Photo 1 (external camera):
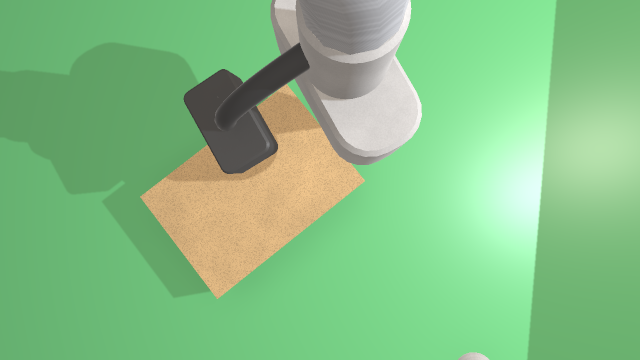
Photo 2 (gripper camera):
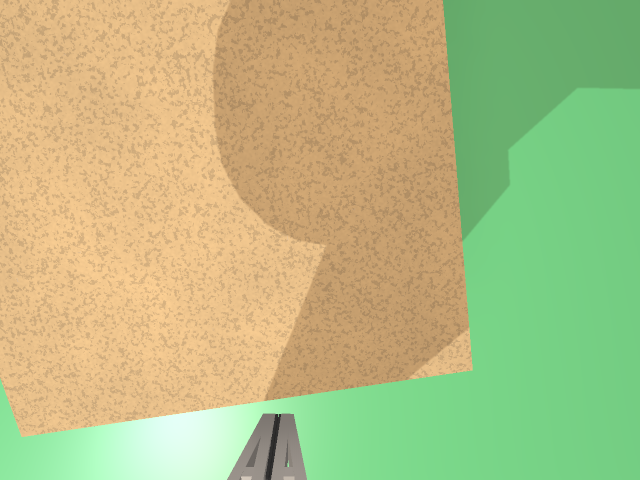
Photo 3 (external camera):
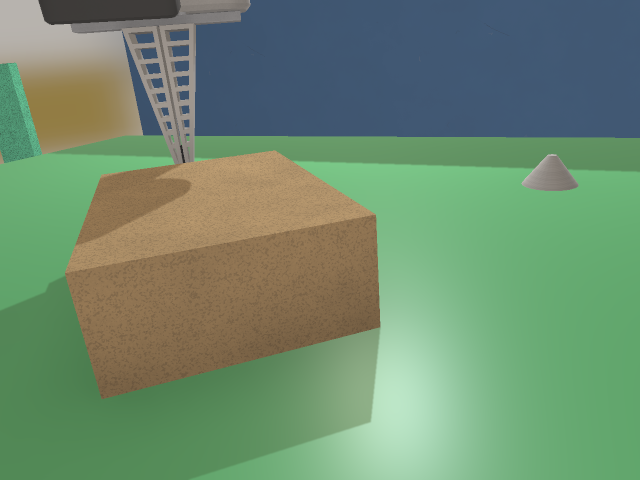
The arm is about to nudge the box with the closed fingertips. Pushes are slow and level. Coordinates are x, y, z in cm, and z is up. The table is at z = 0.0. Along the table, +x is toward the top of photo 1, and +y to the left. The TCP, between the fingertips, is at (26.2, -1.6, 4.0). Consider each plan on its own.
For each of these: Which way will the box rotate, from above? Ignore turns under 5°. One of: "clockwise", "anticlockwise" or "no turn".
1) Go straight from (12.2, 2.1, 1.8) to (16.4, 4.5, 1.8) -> no turn
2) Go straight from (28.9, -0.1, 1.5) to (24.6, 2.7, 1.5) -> no turn
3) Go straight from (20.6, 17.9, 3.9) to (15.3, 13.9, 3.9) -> anticlockwise
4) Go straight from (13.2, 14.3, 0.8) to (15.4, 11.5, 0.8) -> no turn
